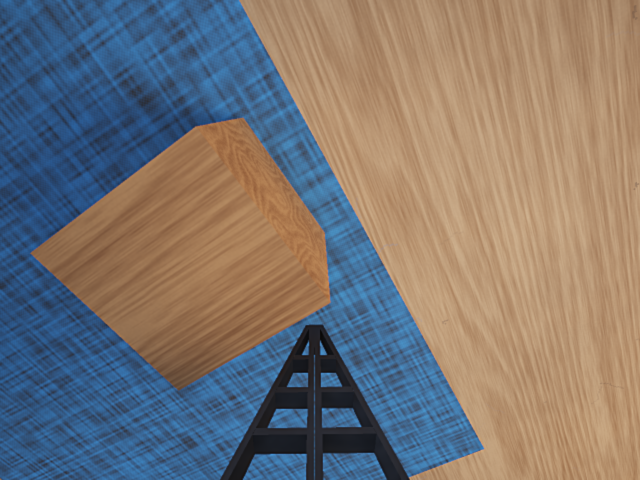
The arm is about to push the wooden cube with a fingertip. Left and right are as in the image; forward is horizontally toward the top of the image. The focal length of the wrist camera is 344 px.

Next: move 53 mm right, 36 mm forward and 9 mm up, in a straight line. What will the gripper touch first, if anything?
Nothing
